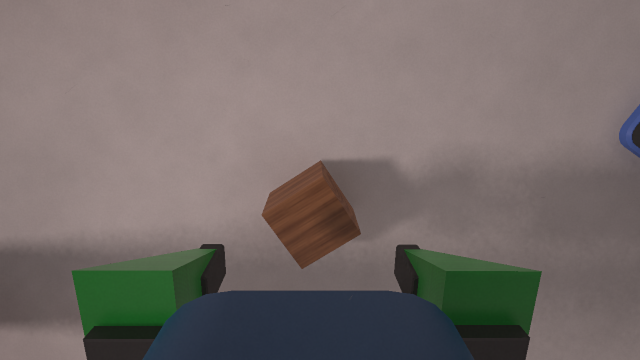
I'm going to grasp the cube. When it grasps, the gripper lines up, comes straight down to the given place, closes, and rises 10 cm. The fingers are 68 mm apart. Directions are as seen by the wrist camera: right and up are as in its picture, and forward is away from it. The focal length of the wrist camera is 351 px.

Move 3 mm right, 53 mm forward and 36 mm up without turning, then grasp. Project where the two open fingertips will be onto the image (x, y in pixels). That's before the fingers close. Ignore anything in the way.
[257, 173] and [380, 174]

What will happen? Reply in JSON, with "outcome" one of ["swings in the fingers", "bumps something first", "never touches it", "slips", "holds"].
{"outcome": "slips"}

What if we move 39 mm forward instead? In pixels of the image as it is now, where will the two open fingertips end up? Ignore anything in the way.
[246, 242] and [378, 242]

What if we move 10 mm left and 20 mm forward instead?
[216, 249] and [364, 249]
